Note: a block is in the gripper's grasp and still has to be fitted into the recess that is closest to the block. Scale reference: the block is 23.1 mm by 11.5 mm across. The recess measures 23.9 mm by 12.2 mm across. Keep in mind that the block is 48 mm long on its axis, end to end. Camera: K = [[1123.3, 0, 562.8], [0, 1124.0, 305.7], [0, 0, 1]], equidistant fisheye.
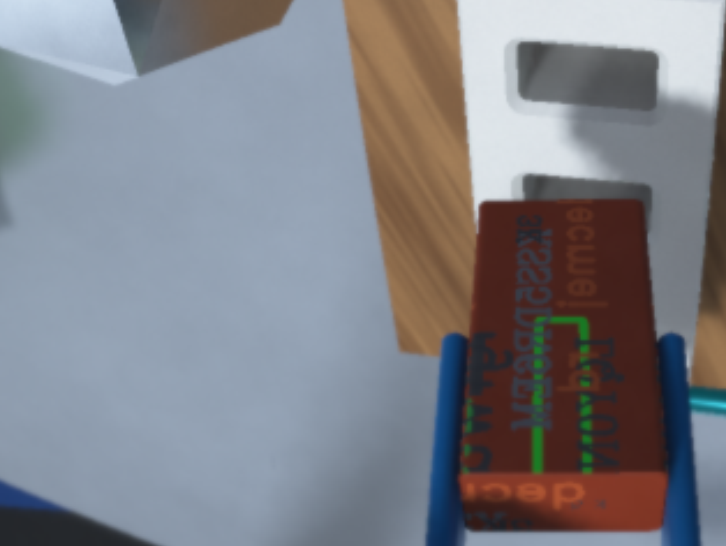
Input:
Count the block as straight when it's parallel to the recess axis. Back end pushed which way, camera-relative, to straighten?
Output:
Away from the camera.
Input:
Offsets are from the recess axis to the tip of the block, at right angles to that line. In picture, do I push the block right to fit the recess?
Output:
No
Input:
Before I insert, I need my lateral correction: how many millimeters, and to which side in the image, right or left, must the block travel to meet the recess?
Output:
2.0 mm, left
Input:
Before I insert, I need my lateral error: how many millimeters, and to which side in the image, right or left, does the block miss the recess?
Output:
2.0 mm, right
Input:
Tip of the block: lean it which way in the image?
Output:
Right
